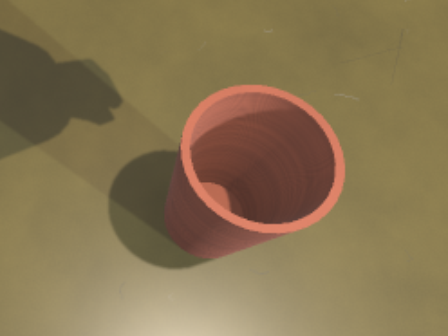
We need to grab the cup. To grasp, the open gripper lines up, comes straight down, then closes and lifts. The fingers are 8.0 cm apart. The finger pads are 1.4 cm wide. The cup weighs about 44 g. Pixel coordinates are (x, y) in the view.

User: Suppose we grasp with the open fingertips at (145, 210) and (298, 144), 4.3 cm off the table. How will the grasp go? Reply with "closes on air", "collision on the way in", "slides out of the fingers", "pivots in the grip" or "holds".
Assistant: holds
